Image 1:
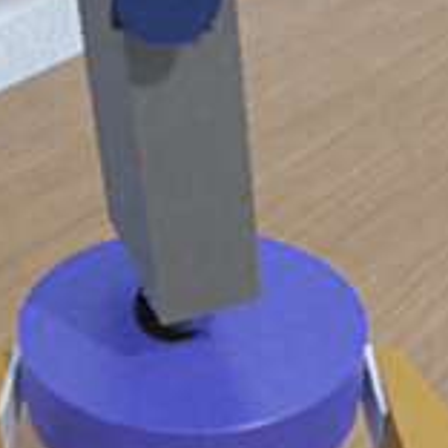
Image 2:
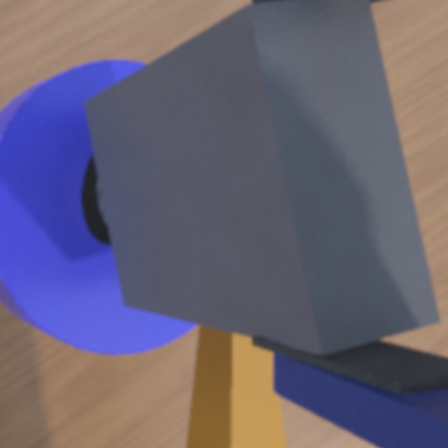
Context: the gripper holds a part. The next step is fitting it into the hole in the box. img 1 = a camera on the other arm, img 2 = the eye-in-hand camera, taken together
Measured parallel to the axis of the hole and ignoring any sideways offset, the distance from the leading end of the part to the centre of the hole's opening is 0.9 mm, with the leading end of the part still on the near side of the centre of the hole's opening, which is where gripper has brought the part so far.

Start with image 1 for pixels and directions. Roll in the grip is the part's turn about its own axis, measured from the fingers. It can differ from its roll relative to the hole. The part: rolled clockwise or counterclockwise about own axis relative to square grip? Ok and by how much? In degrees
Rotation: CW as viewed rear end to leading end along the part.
Counterclockwise, 10 degrees

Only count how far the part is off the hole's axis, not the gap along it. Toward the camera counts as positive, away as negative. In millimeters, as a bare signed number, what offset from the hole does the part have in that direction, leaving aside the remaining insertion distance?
1.2

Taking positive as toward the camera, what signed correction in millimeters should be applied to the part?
-1.2 mm

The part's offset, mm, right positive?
1.9 mm

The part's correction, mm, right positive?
-1.9 mm

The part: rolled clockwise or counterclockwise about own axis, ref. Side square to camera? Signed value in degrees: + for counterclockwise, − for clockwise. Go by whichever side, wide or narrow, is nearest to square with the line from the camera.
12

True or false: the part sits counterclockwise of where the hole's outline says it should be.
True.

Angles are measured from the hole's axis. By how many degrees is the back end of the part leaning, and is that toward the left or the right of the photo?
6°, toward the left.

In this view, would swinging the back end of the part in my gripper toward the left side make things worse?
Yes

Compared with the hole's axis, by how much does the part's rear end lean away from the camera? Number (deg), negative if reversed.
3
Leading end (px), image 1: [184, 304]
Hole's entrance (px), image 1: [172, 305]
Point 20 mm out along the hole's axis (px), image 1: [171, 205]
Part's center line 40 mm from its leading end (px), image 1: [156, 86]
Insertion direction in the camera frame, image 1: [0.00, 0.93, 0.38]
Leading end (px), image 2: [122, 198]
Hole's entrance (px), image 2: [112, 191]
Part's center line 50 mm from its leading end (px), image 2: [259, 178]
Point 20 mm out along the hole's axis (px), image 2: [162, 190]
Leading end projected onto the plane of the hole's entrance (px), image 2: [120, 198]
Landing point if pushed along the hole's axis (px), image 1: [184, 309]

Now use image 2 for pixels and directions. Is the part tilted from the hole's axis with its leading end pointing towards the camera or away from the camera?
Away
